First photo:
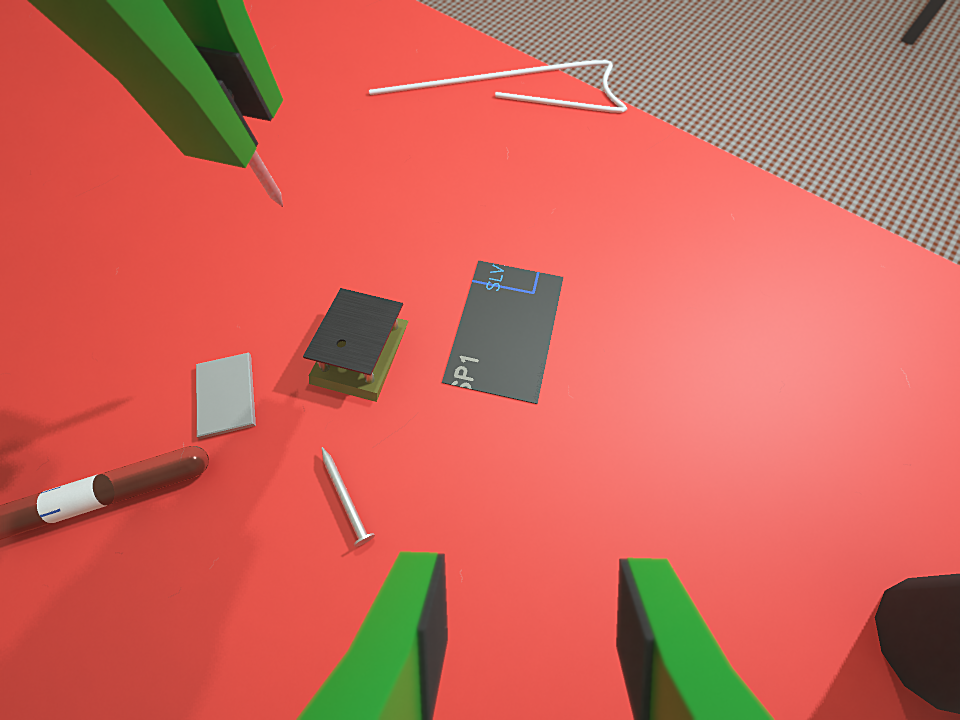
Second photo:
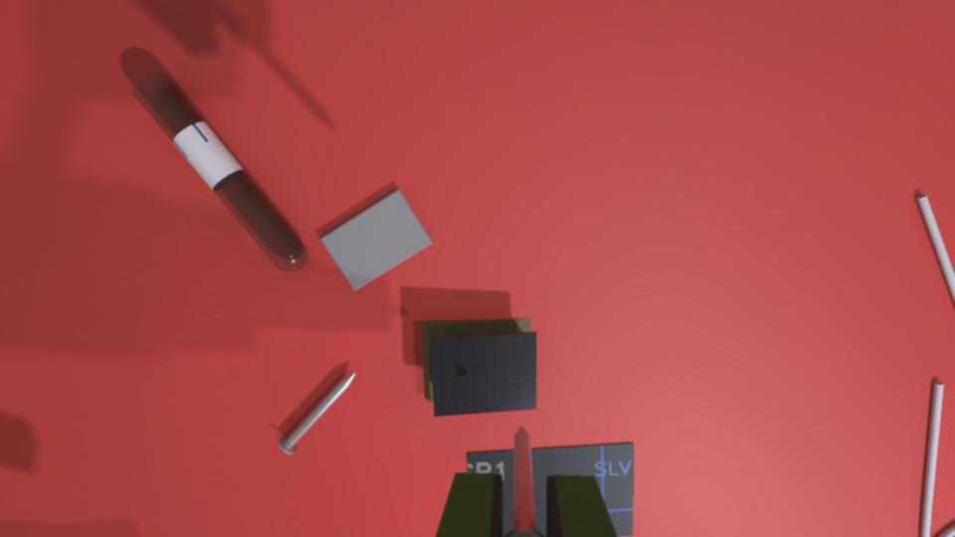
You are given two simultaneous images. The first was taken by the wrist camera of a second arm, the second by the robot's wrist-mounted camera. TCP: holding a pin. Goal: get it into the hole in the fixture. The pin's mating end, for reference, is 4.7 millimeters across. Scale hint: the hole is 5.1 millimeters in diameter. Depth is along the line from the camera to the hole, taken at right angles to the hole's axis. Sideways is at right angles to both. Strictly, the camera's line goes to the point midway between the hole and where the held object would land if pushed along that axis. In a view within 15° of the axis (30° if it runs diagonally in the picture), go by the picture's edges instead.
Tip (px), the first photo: (282, 206)
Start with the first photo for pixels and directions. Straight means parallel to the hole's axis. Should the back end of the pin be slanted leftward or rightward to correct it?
It should be slanted rightward.
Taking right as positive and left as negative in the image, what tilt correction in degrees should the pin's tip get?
-7.3°
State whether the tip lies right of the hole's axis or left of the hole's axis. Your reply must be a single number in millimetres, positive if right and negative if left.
-2
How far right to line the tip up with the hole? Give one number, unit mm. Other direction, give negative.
2
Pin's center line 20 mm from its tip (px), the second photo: (522, 463)
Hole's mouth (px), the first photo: (341, 343)
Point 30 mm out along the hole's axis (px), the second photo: (467, 399)
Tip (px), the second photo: (521, 426)
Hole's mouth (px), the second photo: (461, 370)
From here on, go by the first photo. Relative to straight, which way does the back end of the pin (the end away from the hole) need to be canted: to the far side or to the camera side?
Far side
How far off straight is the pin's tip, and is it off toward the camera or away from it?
8.1°, away from the camera
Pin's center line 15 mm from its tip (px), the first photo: (266, 181)
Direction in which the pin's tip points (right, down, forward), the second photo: [0.08, -0.20, 0.98]
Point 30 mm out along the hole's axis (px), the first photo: (328, 308)
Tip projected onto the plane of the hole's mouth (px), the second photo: (486, 341)
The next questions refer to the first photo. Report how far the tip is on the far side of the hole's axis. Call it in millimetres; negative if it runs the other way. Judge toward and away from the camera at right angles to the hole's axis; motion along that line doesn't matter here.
17
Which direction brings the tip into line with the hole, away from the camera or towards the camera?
Towards
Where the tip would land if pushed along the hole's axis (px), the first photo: (327, 320)
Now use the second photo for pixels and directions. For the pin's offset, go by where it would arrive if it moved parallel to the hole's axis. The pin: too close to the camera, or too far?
Too close
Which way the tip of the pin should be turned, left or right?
It should be turned to the left.
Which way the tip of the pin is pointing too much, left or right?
It points too much to the right.
